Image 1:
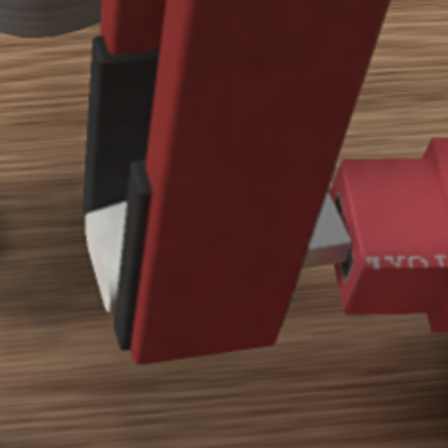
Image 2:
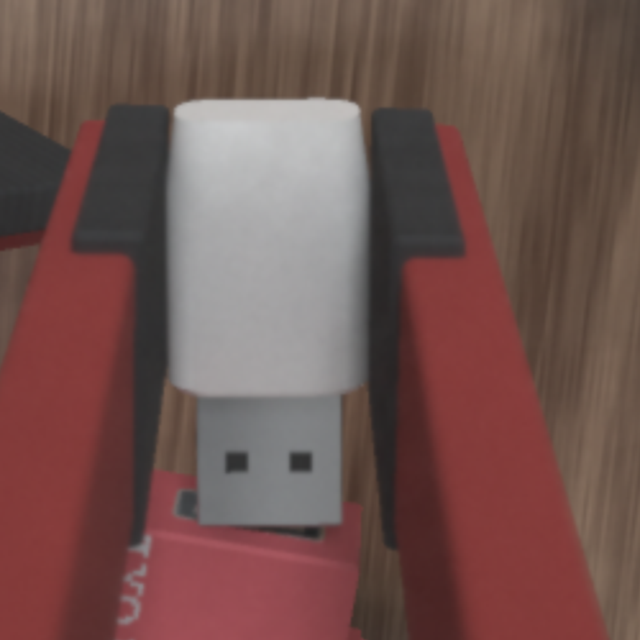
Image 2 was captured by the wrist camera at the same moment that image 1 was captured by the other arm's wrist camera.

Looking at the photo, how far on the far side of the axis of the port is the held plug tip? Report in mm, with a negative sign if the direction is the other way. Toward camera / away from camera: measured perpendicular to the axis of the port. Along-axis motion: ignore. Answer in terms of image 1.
-1
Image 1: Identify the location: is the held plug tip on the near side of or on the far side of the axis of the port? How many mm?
1 mm to the near side
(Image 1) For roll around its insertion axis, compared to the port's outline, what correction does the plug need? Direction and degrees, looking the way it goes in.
Clockwise 3°
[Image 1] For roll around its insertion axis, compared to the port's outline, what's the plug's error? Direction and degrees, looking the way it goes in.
Counterclockwise 3°
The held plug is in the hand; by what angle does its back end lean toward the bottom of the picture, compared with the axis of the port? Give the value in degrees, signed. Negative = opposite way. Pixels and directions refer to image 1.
9
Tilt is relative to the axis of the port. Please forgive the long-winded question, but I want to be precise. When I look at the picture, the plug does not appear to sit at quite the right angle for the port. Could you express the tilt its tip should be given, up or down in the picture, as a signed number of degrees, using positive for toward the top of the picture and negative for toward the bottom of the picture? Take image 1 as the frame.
-9°
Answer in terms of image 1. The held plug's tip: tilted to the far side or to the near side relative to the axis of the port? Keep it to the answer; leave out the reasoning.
far side
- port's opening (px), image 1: (341, 237)
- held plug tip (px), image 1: (335, 220)
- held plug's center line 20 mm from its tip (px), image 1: (199, 244)
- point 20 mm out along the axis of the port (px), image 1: (203, 240)
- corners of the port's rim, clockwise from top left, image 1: (338, 193), (353, 262), (345, 281), (330, 214)
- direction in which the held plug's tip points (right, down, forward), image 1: [0.98, -0.18, 0.08]
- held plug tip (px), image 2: (269, 515)
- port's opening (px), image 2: (250, 514)
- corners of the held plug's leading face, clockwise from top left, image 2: (198, 505), (340, 503), (342, 526), (197, 528)
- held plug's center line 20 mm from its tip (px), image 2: (268, 286)
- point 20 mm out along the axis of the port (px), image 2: (287, 294)
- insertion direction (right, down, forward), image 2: [-0.16, 0.97, 0.18]
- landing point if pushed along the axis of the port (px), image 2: (267, 528)
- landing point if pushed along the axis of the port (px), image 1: (343, 220)
